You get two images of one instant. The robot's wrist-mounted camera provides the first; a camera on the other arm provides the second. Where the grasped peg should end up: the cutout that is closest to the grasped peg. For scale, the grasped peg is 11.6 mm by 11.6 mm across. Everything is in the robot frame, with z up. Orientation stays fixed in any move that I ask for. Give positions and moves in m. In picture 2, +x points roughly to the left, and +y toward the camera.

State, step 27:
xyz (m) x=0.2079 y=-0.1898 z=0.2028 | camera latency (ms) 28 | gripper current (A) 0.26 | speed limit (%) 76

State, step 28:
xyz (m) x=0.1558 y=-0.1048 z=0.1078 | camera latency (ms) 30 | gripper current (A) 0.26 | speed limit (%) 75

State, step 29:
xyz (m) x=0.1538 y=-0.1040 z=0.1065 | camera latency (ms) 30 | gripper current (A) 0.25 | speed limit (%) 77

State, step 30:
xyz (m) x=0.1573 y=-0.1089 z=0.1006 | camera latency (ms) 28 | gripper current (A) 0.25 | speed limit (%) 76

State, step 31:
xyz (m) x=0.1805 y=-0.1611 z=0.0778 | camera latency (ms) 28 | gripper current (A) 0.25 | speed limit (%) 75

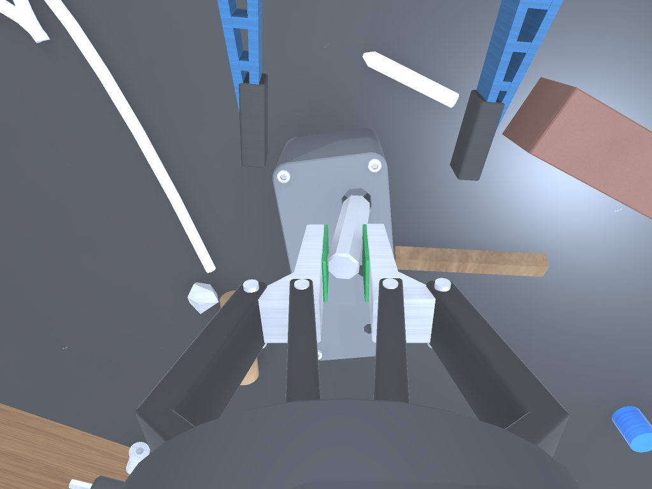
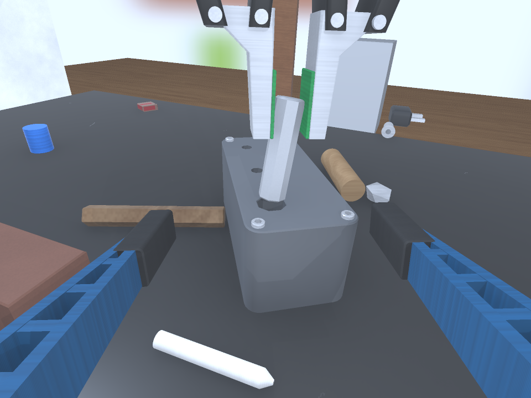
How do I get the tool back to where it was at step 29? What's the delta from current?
x=-0.0267 y=0.0571 z=0.0287
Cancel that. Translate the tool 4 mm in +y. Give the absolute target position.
x=0.1805 y=-0.1571 z=0.0778
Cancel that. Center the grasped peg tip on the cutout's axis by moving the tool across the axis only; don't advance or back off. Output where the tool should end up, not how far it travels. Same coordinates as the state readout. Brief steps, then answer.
Now at x=0.1805 y=-0.1611 z=0.0778
Move by x=-0.0002 y=0.0007 z=0.0000
x: 0.1805 - 0.0002 = 0.1803
y: -0.1611 + 0.0007 = -0.1604
z: 0.0778 + 0.0000 = 0.0778
Answer: x=0.1803 y=-0.1604 z=0.0778
